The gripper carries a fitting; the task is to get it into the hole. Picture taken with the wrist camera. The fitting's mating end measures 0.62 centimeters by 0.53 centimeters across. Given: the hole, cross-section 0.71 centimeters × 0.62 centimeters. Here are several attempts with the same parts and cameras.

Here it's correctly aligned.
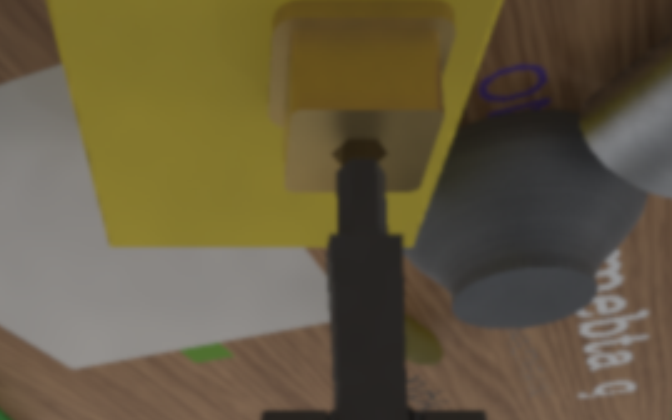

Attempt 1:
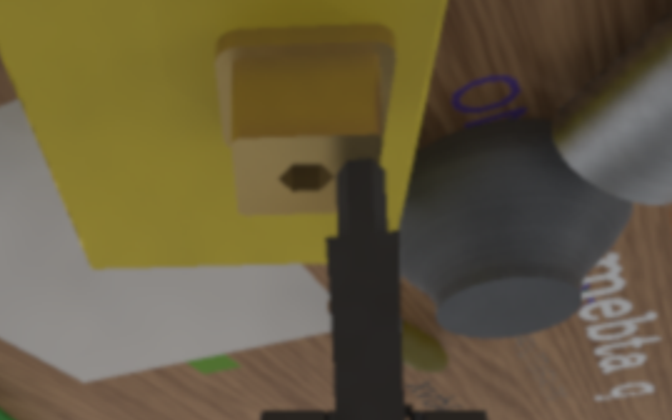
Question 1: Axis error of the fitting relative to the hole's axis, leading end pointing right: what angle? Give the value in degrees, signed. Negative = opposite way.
0
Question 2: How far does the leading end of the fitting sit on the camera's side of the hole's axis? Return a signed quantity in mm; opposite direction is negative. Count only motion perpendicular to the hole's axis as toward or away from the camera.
+1.0
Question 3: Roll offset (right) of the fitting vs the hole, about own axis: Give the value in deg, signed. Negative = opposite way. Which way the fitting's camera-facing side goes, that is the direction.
-8
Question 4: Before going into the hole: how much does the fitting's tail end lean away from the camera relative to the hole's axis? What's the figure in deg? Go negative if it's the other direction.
0
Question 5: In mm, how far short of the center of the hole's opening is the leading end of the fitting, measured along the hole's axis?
0.2 mm

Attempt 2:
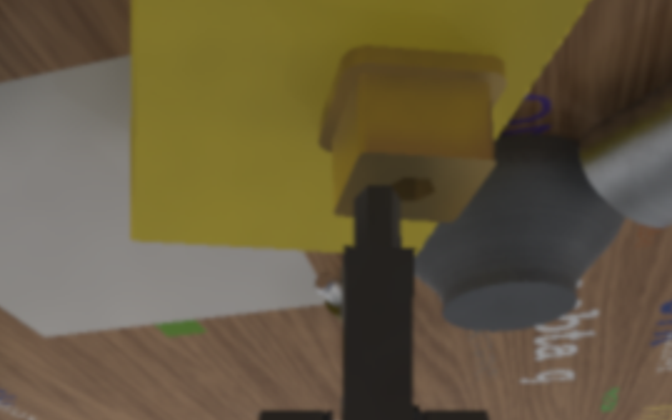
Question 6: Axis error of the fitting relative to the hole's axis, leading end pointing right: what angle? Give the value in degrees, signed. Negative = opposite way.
+1
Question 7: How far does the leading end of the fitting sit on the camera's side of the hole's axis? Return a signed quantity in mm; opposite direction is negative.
+5.1
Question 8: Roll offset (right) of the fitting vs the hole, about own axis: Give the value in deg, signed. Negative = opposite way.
-9
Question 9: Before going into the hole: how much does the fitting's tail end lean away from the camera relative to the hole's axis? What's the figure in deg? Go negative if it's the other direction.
-14
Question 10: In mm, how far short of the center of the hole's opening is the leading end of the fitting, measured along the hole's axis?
3.6 mm

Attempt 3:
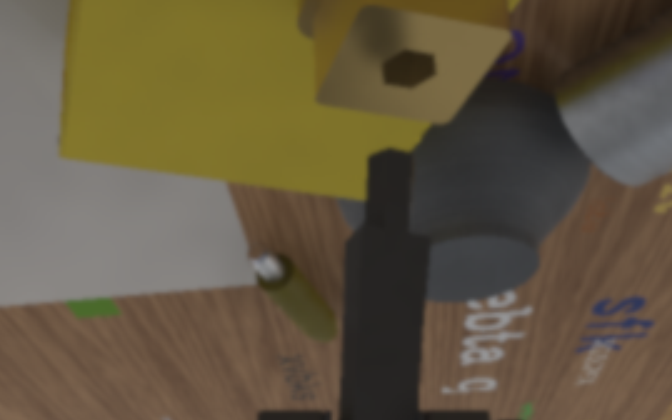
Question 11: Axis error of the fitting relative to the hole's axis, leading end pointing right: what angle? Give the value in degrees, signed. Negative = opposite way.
+6
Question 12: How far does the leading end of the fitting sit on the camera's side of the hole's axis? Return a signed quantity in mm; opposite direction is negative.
-5.5
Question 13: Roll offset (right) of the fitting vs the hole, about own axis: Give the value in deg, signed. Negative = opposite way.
+1
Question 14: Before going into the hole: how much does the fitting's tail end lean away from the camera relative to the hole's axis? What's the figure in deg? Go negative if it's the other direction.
+5
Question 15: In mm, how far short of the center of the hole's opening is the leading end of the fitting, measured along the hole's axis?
8.1 mm

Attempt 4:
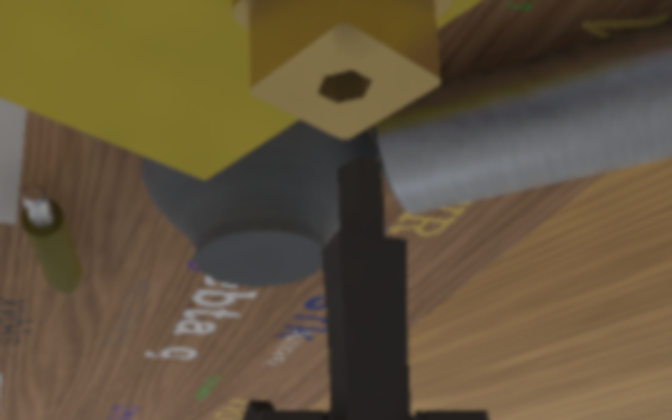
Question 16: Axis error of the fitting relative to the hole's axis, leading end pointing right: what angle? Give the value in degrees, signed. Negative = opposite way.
0
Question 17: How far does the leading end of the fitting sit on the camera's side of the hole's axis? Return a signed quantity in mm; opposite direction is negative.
-1.4
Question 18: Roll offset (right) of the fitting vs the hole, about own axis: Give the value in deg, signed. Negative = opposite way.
-24
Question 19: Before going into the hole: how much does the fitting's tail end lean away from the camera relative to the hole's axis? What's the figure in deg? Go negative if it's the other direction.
-4
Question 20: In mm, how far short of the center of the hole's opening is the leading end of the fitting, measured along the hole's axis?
10.9 mm

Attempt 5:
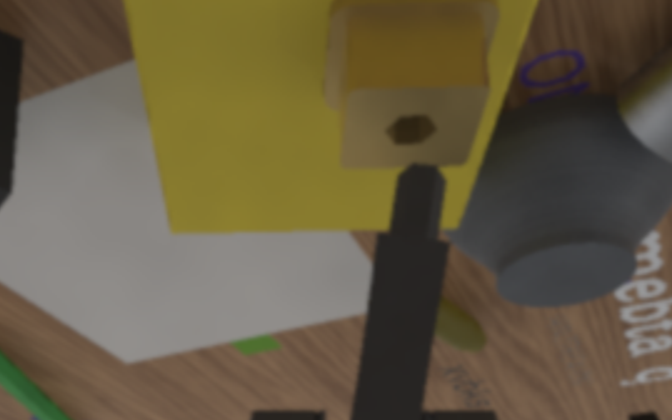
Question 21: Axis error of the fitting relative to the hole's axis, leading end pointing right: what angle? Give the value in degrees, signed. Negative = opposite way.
+11
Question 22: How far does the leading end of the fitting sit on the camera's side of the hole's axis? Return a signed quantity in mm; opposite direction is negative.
+6.8
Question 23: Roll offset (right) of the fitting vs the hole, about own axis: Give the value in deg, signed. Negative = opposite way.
-1
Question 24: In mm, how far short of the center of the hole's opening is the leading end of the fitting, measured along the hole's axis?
11.8 mm

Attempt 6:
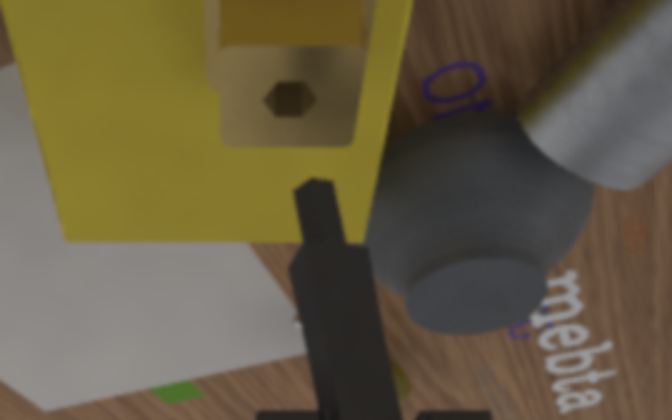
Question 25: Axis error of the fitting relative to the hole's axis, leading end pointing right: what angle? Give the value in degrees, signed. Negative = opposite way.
-7
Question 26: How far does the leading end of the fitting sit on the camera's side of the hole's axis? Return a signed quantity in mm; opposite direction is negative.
-5.0
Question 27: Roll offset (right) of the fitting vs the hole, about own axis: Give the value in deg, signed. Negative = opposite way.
+18
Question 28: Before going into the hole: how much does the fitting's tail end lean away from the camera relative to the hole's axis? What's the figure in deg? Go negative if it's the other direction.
0
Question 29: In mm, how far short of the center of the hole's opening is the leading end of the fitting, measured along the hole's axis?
10.8 mm

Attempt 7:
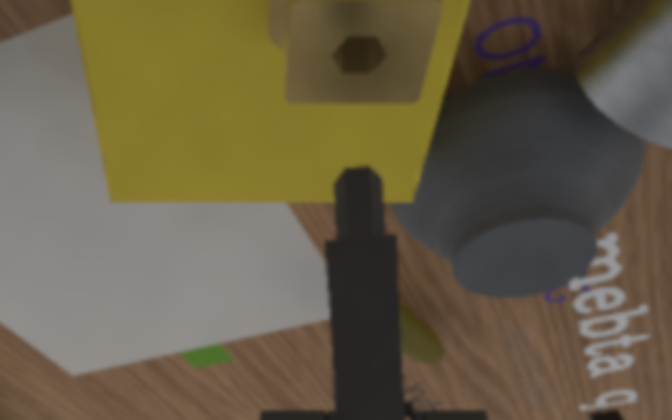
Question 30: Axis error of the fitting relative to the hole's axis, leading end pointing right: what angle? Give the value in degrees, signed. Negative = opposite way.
0
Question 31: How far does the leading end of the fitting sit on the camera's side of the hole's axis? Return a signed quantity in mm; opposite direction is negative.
-5.6
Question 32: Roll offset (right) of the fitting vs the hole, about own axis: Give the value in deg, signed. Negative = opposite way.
-10
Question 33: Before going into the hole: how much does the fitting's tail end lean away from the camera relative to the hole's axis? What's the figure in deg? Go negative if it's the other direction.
+2
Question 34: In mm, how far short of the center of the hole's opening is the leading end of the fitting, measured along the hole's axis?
14.4 mm
